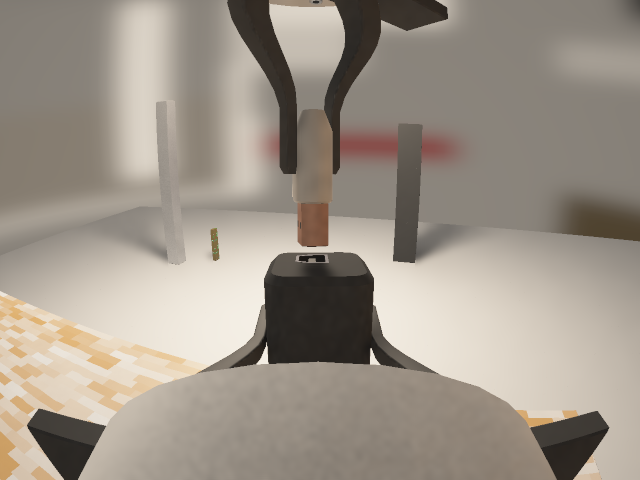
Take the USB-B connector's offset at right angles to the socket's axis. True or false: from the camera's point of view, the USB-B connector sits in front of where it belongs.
True
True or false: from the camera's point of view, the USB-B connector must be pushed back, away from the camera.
True
